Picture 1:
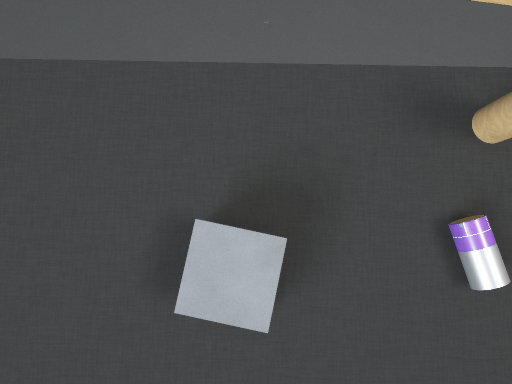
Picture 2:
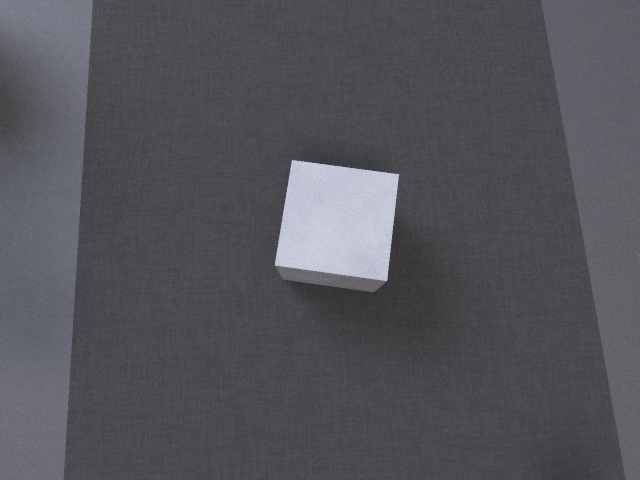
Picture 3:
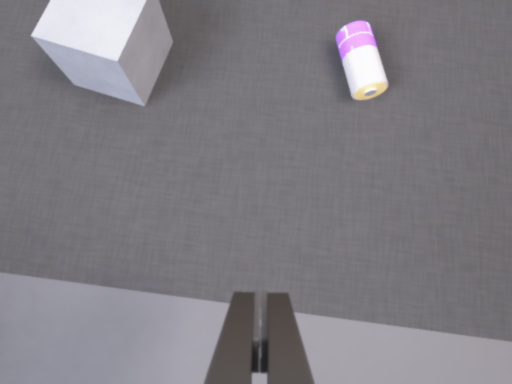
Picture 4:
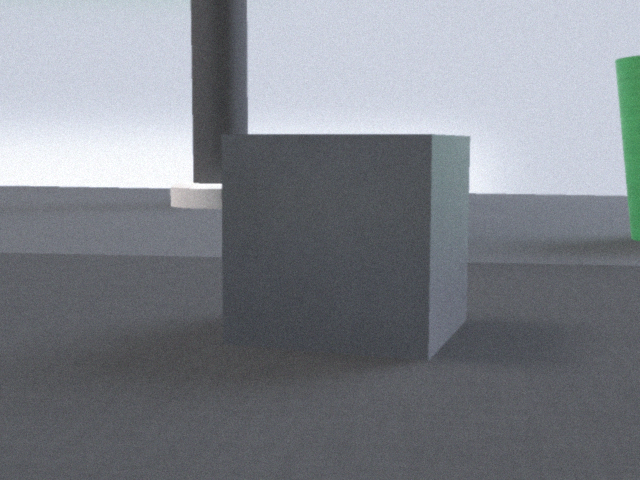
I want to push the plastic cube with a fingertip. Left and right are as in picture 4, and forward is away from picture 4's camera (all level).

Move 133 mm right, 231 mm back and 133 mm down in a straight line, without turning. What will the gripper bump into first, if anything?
The plastic cube
